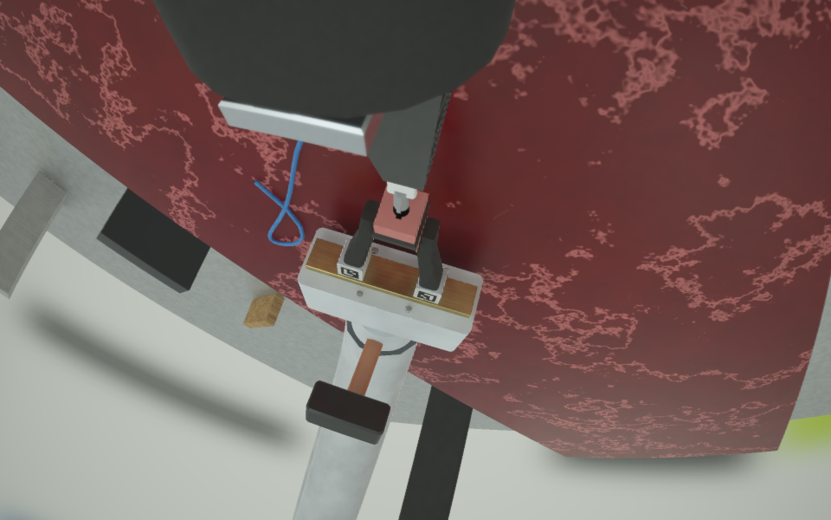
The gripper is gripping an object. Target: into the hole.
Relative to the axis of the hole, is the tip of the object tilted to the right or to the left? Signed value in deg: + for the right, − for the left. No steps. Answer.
-0.2
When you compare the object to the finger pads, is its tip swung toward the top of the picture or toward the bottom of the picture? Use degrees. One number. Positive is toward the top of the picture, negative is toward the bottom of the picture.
+0.1
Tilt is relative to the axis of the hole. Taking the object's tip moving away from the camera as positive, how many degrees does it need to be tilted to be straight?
7.9°
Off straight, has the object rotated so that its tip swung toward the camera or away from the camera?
Toward the camera
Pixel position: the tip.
x=401, y=204
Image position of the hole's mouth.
x=401, y=208
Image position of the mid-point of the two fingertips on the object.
x=407, y=173
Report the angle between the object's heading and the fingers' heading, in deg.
1.5
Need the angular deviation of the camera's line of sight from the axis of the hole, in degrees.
16.8
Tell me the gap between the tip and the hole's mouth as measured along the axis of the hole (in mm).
8.1
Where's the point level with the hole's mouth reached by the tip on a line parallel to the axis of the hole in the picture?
x=401, y=209
